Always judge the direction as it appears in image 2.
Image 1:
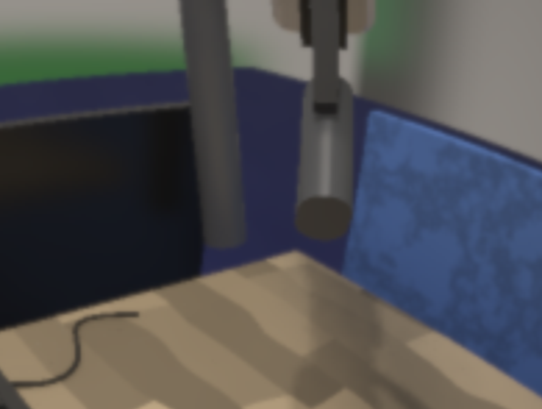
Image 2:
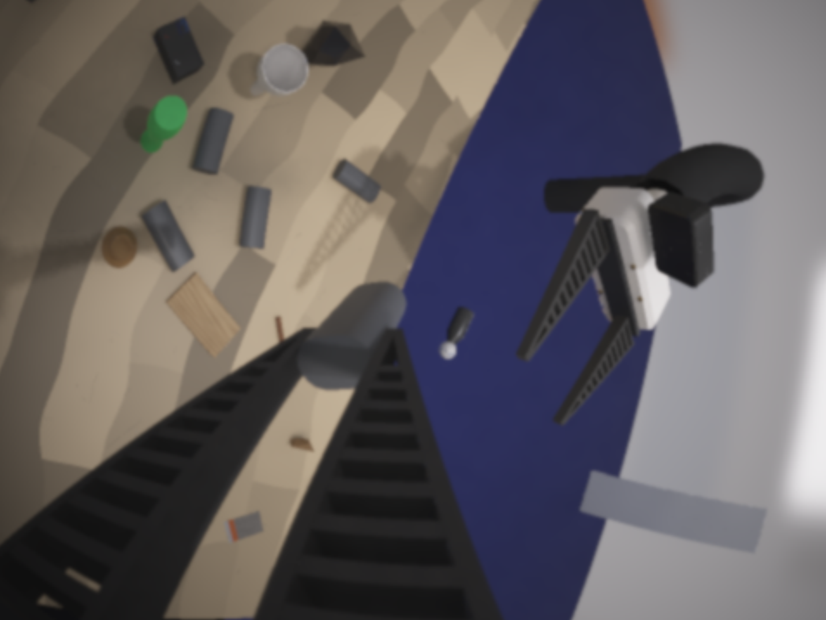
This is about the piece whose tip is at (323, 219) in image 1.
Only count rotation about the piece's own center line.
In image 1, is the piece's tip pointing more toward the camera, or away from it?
Toward

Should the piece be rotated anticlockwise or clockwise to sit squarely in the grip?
Clockwise
